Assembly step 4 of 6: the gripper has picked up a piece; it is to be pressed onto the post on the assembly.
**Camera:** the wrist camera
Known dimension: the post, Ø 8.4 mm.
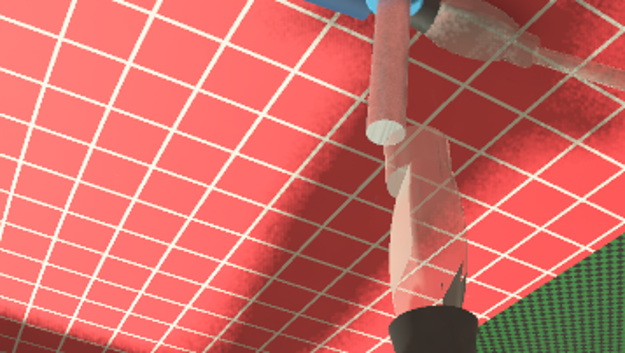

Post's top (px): (385, 133)
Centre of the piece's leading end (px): (416, 145)
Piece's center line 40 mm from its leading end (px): (432, 322)
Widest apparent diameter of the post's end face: 39 px
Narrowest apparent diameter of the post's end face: 26 px
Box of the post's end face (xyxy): [366, 120, 405, 145]
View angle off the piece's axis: 50°
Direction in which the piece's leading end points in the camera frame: [-0.09, -0.87, 0.48]
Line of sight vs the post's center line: 49°
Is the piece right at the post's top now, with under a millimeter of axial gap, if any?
No
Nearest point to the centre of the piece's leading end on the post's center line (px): (383, 164)
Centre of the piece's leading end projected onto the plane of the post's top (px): (417, 113)
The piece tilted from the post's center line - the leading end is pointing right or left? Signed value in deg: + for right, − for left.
-5
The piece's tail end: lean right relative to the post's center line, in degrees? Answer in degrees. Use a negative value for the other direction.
5
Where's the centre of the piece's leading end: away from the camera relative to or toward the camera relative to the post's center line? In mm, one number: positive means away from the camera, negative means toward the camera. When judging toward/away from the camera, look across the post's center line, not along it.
-6.5
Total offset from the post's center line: 9.1 mm
